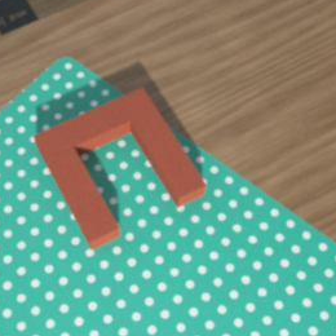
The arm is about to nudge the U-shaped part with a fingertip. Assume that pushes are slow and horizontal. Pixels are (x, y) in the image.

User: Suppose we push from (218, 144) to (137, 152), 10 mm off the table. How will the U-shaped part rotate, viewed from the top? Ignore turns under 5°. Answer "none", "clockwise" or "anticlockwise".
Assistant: none
